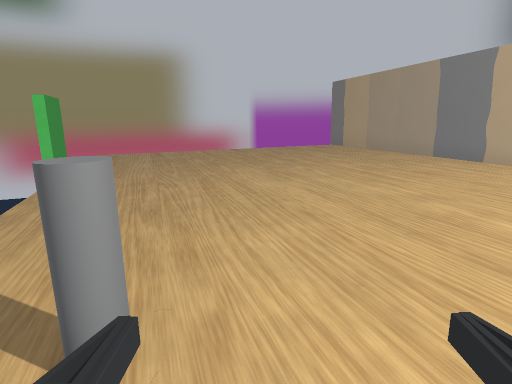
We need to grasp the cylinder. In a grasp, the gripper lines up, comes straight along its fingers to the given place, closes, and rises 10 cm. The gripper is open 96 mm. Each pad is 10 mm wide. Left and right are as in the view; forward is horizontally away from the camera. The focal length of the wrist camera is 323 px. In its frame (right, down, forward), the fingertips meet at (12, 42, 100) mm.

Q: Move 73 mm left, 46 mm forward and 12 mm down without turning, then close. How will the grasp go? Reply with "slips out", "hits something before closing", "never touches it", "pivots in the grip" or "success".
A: success
